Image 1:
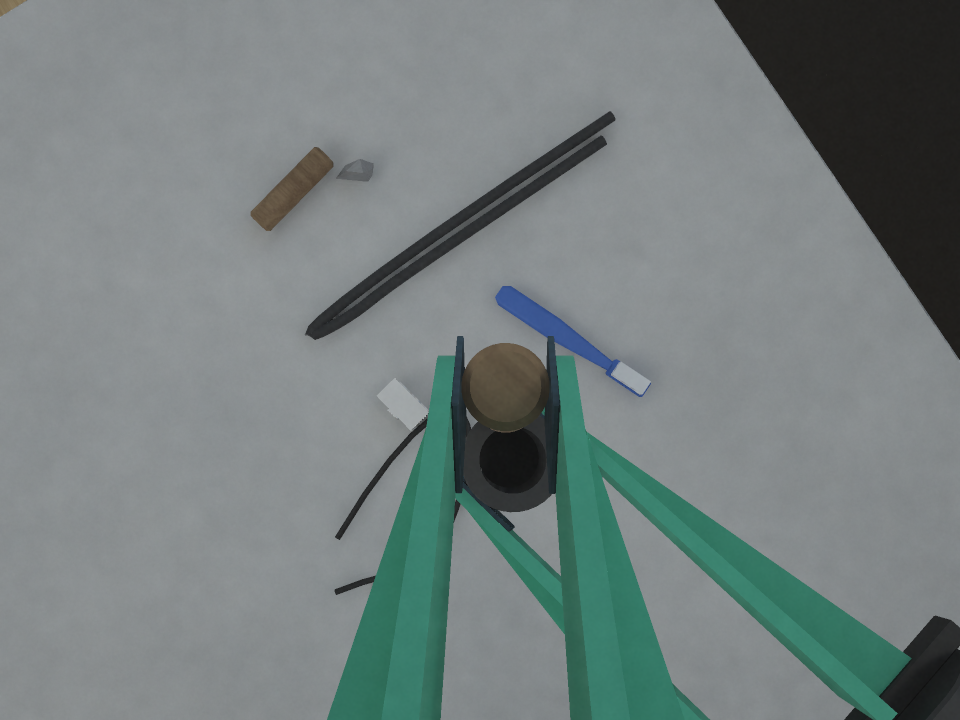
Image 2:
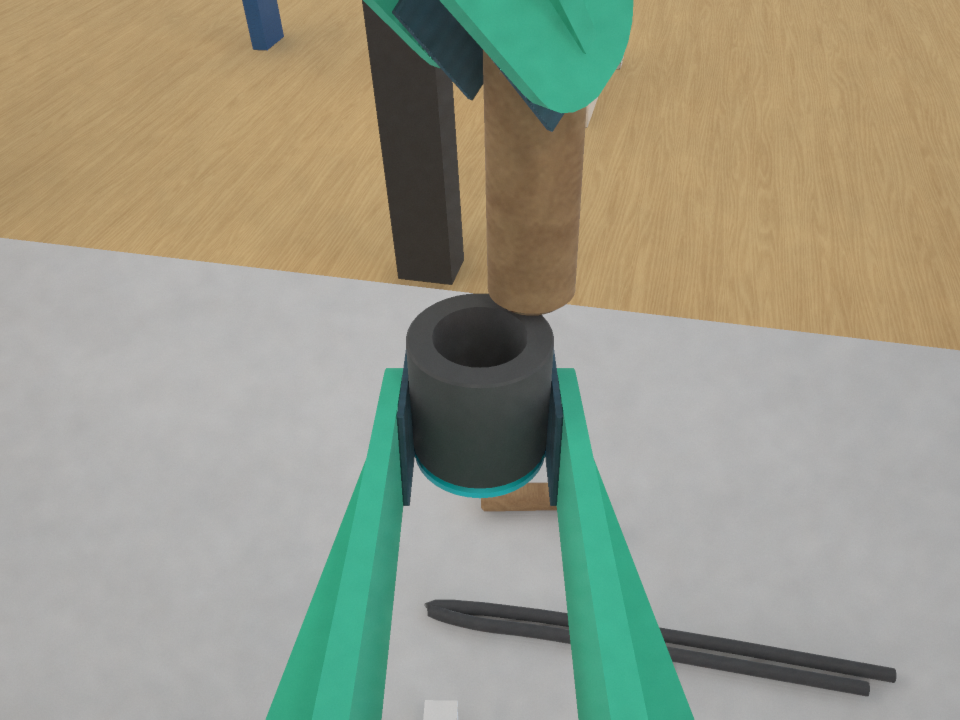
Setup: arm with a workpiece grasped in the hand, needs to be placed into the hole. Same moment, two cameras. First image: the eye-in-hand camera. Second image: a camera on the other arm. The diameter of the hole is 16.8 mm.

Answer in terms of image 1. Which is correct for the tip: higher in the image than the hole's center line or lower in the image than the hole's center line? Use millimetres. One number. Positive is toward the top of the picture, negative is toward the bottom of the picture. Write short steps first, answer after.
Tip at [505, 400], hole at [512, 459]
Gap along the axis ≈ 0.4 mm
Pushed straight in, it lands at [505, 400]
Its miss has a component of 59.2 px toward the top of the picture
Scale that way ≈ 4.01 px/mm
Offset = 59.2 / 4.01 = 14.8 mm
=> 14.8
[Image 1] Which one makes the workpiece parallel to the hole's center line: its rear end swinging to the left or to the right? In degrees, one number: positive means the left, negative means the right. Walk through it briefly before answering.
Tip at [505, 400]
50 mm back along its center line: [505, 388]
If it were straight, that would be at [515, 389]
The difference has a component of 9.8 px to the left
At about 5.28 px/mm, that's 9.8 / 5.28 = 1.9 mm
Its rear end leans asin(1.9 / 50) = 2° that way, so its tip points to the right
=> -2
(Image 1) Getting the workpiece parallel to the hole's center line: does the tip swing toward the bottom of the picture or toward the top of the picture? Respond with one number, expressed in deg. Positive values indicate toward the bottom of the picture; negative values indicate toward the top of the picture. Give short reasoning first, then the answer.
Tip at [505, 400]
50 mm back along its center line: [505, 388]
If it were straight, that would be at [515, 389]
The difference has a component of 0.7 px toward the top of the picture
At about 5.27 px/mm, that's 0.7 / 5.27 = 0.1 mm
Its rear end leans asin(0.1 / 50) = 0° that way
=> 0
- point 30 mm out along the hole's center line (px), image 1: [519, 464]
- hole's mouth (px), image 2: [479, 335]
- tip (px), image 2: [531, 295]
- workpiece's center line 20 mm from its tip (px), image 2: [533, 197]
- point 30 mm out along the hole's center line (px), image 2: [479, 181]
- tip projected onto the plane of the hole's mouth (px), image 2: [531, 296]
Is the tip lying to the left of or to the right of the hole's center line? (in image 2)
right
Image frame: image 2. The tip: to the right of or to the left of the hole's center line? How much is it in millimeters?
9.0 mm right
